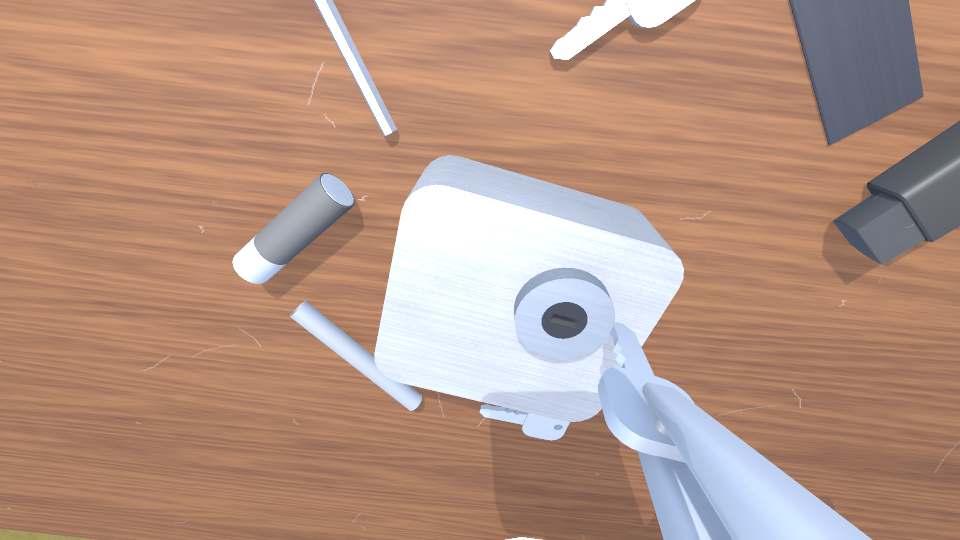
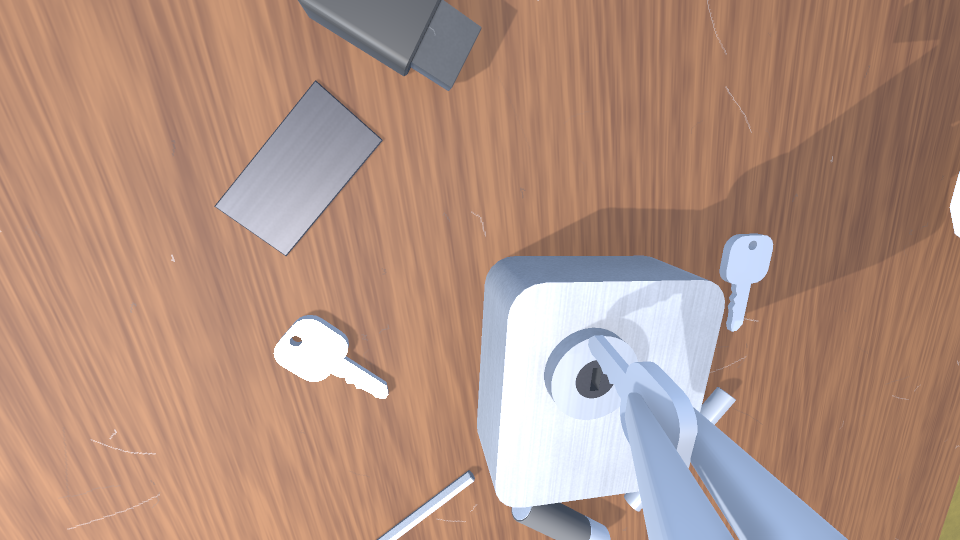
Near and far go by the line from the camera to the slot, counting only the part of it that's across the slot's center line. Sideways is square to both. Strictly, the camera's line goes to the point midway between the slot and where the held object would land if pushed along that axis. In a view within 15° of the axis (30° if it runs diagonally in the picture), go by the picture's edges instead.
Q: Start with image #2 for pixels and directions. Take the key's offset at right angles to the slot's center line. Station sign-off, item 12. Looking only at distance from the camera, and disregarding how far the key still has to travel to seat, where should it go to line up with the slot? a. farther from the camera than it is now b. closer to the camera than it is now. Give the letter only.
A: a

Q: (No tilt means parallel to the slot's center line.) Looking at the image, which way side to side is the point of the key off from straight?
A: Right

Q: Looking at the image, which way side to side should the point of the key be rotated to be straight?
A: Left
